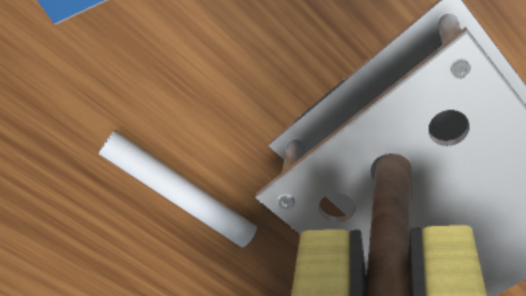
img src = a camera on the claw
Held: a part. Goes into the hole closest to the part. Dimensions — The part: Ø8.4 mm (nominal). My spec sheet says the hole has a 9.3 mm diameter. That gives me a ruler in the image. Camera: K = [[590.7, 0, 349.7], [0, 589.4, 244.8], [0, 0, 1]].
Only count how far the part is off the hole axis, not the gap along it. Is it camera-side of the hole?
Yes.

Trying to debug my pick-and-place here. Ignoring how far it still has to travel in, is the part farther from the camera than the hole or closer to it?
Closer

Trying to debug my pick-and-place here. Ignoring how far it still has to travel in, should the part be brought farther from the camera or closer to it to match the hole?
Farther

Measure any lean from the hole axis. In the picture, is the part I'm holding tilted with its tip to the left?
No

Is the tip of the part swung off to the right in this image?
Yes.

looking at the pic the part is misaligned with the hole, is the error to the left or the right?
to the right

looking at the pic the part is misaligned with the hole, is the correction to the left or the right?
to the left

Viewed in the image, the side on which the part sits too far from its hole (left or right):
Right

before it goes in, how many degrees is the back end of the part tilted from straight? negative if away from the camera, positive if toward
-3.0°
